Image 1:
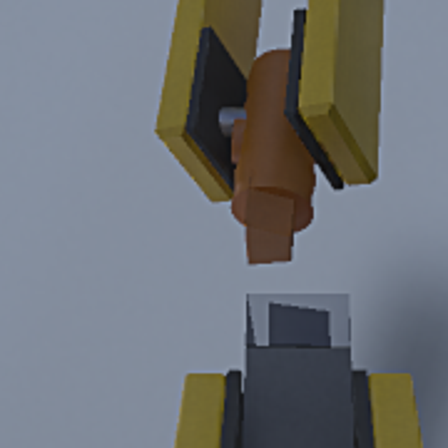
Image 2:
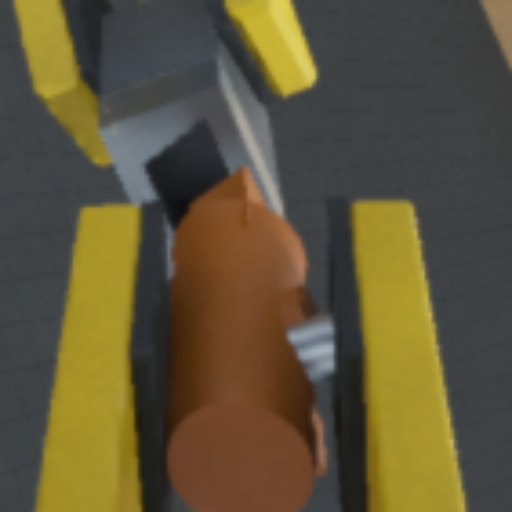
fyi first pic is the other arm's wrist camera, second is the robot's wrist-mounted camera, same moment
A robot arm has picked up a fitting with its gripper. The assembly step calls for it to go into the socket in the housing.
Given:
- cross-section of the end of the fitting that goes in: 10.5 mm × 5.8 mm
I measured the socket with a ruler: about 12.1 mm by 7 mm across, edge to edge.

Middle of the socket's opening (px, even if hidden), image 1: (300, 323)
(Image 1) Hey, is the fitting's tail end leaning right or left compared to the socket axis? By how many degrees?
4° right
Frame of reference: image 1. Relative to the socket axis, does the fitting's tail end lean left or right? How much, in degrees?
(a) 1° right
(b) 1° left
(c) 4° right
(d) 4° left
c
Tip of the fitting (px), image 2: (238, 221)
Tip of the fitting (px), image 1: (268, 247)
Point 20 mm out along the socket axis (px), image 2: (203, 320)
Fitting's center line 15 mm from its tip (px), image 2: (239, 340)
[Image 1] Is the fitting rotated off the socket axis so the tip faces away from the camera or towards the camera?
Towards
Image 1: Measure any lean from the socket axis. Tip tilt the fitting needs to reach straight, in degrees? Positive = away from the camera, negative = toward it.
+2°
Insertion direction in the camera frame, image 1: [-0.06, 0.81, -0.59]
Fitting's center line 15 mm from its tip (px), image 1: (278, 150)
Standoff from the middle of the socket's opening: 0.010 m
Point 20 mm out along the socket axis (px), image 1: (300, 182)
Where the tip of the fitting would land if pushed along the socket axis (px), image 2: (231, 161)
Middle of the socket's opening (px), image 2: (193, 186)
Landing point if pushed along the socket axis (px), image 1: (267, 320)
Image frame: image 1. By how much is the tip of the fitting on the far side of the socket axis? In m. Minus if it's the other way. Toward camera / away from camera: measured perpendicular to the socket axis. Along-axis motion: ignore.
-0.001
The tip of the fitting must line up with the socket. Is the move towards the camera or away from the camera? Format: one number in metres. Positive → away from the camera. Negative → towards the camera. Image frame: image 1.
+0.001
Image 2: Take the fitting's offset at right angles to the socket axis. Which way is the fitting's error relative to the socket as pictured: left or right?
Right
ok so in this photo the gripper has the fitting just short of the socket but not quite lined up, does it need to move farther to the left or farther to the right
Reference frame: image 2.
farther to the left
